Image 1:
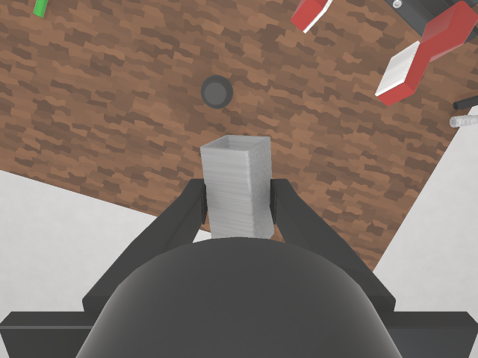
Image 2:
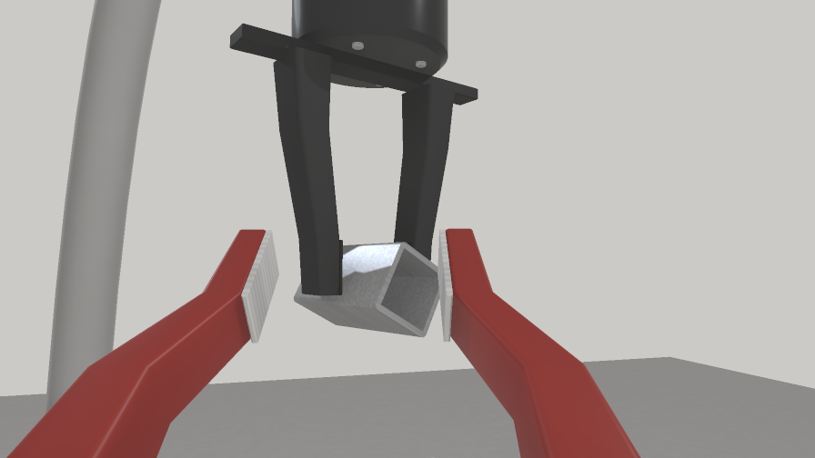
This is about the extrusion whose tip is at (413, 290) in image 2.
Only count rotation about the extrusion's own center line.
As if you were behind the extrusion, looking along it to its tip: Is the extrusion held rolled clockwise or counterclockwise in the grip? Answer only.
Counterclockwise

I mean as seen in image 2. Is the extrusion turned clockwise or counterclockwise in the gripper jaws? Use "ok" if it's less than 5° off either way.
Clockwise

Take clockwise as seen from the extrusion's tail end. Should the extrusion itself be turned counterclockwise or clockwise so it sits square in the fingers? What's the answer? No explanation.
Clockwise

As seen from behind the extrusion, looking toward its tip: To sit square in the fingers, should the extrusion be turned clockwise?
Yes
